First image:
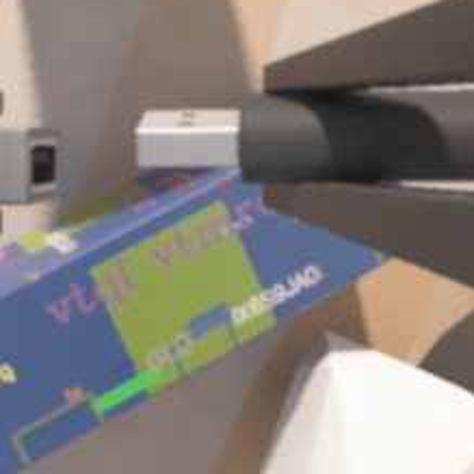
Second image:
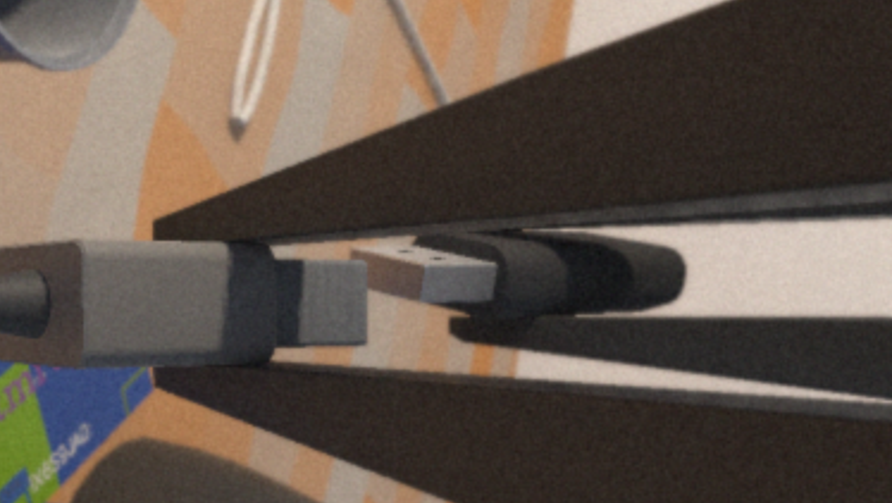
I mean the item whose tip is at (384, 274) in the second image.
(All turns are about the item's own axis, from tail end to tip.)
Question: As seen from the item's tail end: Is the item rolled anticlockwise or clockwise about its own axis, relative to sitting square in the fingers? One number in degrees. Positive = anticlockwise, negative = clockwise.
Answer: 12
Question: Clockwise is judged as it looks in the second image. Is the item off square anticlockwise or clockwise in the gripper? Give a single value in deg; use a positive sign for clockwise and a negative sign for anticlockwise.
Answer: 12
